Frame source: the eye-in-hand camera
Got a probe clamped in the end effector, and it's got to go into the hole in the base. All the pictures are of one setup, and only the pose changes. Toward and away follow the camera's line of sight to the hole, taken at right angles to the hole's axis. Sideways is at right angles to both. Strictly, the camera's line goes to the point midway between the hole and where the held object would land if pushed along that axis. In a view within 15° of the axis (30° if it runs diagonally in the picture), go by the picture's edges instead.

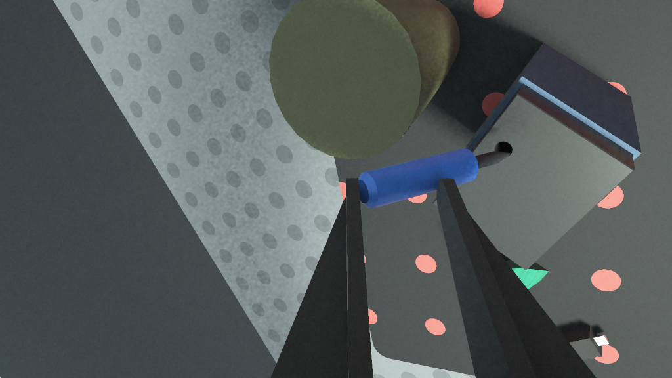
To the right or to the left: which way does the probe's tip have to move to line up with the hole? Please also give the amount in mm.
Left, 2.7 mm
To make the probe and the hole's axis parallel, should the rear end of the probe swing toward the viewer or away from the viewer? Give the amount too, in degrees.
Toward, 9.7°
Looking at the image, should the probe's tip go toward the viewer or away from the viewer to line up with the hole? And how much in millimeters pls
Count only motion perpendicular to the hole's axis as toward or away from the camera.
Away, 4.0 mm
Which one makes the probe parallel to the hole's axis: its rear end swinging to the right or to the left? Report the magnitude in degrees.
Right, 33.7°

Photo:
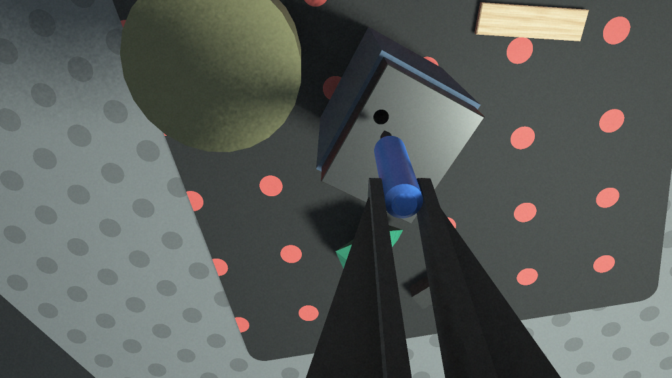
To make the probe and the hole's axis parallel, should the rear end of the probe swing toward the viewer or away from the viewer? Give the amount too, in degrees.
Toward, 1.1°
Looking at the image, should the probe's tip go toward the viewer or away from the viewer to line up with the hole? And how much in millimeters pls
Toward, 3.2 mm
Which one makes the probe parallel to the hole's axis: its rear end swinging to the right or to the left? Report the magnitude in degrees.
Right, 0.8°

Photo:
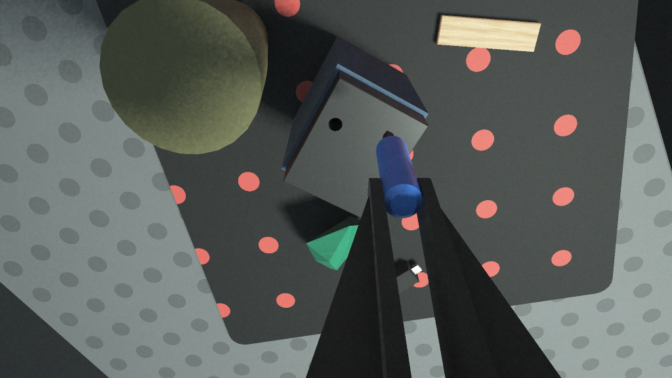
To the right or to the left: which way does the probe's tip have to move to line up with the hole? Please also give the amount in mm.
Left, 22.0 mm
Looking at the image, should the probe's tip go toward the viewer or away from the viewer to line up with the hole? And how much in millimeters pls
Away, 4.1 mm
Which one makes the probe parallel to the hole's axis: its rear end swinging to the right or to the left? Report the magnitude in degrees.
Right, 1.2°

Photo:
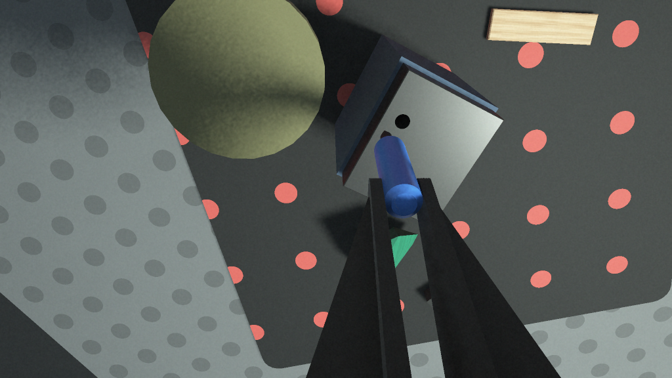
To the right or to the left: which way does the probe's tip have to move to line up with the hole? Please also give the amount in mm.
Right, 8.4 mm
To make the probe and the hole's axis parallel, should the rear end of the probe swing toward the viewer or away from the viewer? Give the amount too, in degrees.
Toward, 1.8°
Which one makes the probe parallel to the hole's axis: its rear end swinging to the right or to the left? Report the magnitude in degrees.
Right, 1.7°

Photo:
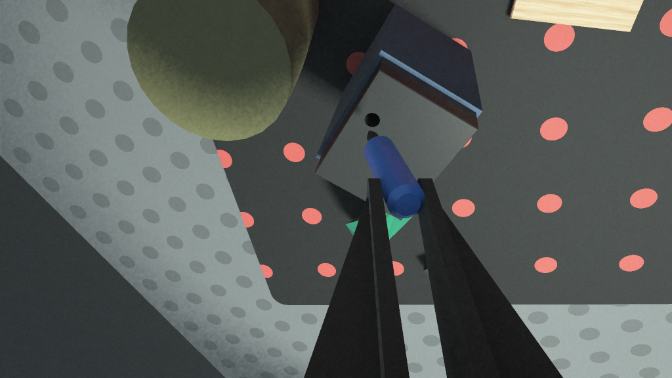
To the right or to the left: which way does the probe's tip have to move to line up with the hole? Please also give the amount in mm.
0.0 mm
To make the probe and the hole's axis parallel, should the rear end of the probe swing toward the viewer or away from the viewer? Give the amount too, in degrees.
Away, 10.6°
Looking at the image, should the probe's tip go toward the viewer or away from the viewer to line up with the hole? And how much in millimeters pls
0.0 mm
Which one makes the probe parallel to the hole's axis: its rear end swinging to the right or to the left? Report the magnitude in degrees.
Left, 15.1°

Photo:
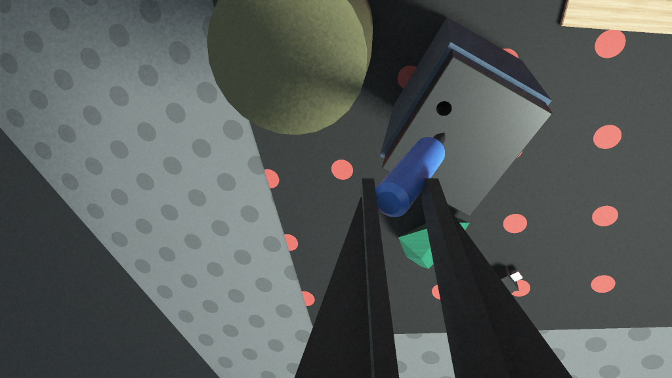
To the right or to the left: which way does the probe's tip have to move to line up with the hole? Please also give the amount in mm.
Right, 0.3 mm
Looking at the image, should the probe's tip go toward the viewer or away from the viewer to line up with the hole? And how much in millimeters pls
Toward, 4.1 mm
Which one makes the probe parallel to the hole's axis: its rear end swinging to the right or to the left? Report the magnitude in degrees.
Right, 15.6°

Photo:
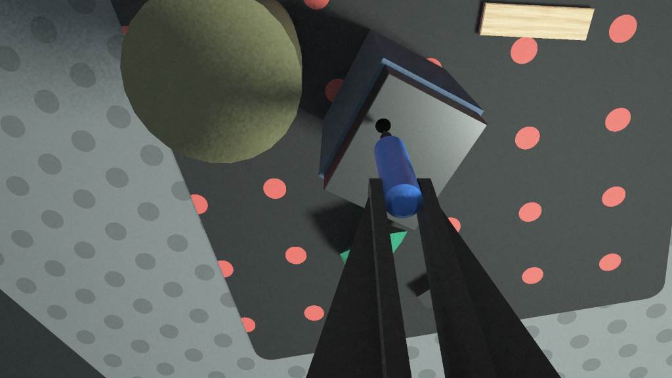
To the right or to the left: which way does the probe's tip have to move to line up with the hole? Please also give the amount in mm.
0.0 mm
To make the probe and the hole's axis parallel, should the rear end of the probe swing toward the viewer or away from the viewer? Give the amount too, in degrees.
0.0°
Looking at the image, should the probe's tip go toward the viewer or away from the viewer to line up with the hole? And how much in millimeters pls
0.0 mm
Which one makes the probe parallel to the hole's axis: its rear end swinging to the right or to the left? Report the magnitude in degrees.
0.0°

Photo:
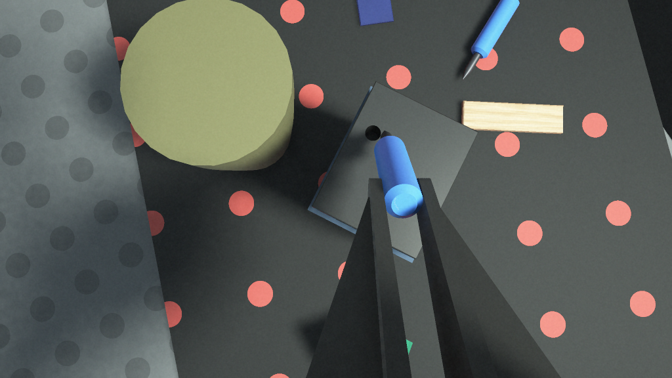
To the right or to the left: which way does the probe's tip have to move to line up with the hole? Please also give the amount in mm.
Left, 4.4 mm
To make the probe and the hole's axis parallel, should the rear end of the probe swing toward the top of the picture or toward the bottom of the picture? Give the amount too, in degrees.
Up, 31.4°
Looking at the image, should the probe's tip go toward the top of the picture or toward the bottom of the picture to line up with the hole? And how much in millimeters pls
0.0 mm
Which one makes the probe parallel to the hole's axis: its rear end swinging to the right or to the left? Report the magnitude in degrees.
Right, 0.1°
